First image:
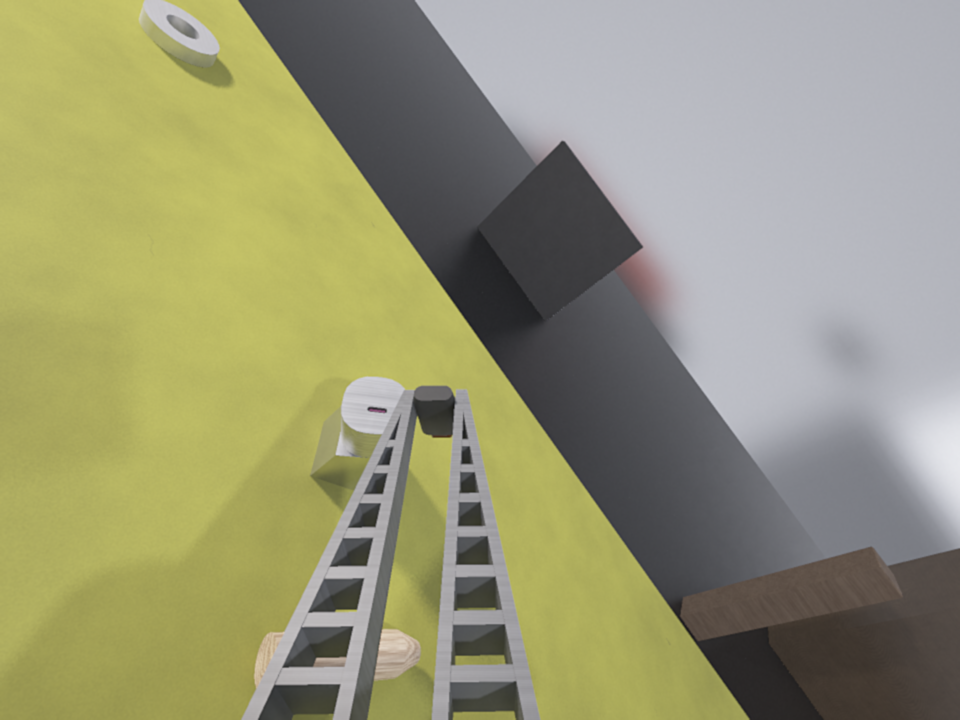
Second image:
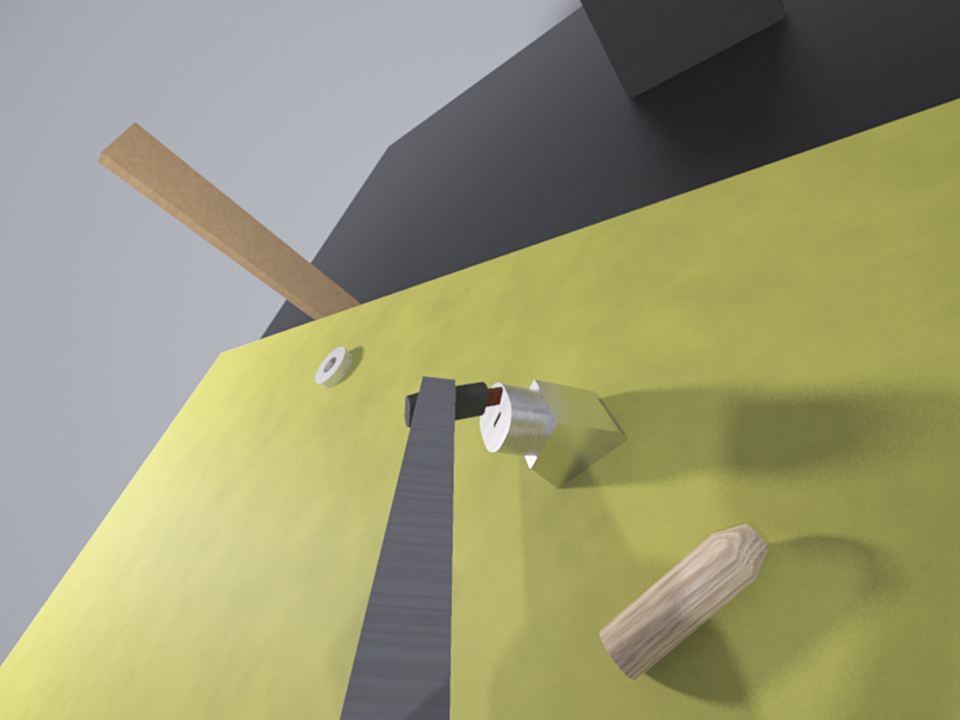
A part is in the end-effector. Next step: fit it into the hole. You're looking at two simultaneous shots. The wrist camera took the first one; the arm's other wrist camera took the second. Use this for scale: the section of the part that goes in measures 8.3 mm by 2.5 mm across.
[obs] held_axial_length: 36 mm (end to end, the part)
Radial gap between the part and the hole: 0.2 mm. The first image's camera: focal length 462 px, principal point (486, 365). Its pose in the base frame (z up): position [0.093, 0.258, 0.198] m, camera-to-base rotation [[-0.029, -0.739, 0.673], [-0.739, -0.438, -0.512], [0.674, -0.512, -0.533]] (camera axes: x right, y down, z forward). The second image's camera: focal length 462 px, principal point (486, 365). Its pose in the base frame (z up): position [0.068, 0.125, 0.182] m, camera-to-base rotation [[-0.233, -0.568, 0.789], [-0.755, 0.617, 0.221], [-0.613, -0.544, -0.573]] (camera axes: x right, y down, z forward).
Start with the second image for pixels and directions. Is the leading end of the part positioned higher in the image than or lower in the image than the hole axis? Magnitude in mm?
9.6 mm higher
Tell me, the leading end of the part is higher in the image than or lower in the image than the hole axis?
higher
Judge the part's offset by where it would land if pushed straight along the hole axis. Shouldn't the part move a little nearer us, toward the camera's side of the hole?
No
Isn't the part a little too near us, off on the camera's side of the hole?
Yes
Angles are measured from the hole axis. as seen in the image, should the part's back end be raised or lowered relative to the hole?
it should be raised.
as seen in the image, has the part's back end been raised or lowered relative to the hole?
it's been lowered.
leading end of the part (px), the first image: (441, 435)
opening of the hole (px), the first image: (377, 409)
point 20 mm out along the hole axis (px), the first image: (380, 380)
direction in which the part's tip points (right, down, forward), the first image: [0.00, 0.52, 0.85]
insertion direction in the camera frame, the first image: [-0.24, 0.66, 0.71]
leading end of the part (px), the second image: (500, 395)
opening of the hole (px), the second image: (497, 419)
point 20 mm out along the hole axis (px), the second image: (455, 413)
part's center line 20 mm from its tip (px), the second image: (450, 404)
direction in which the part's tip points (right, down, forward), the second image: [0.90, -0.12, 0.42]
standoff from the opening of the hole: 15.4 mm
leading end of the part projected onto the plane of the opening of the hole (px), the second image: (536, 401)
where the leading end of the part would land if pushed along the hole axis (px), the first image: (435, 455)
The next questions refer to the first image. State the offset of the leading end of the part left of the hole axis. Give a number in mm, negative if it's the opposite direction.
-27.9
